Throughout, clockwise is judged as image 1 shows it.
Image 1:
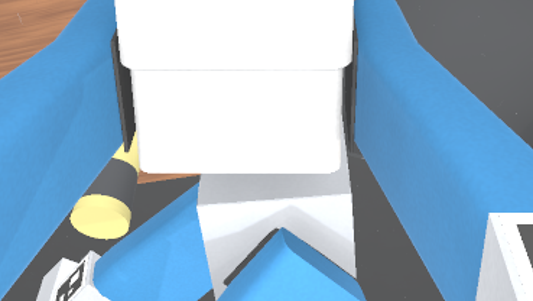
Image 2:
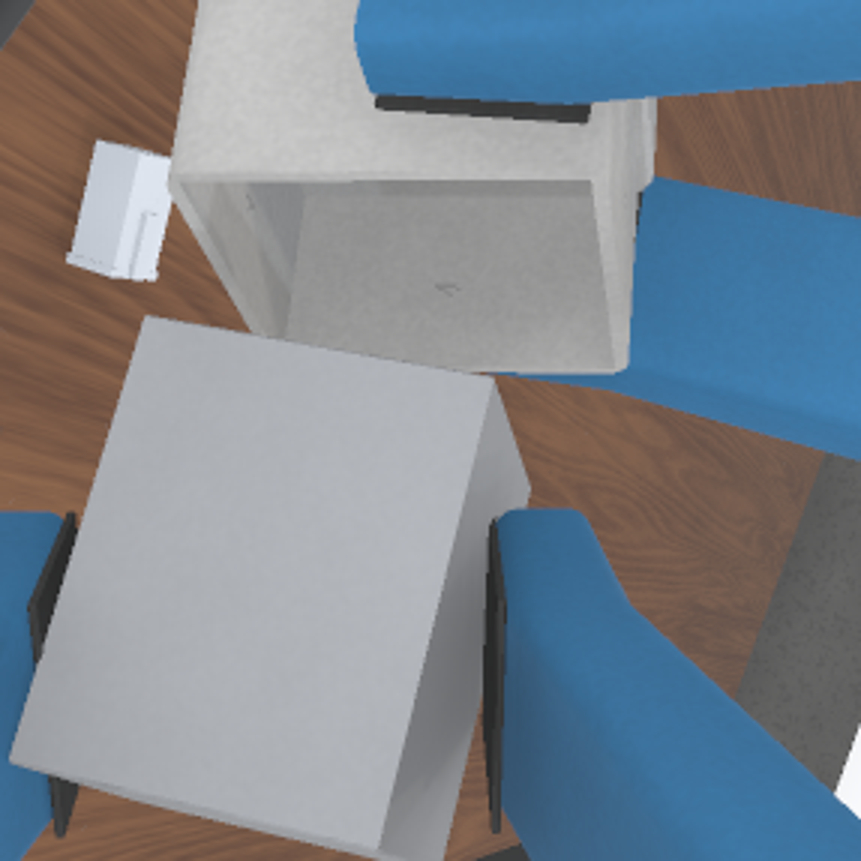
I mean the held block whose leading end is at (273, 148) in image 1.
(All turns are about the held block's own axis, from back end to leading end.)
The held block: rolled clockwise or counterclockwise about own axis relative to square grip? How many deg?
clockwise, 10°
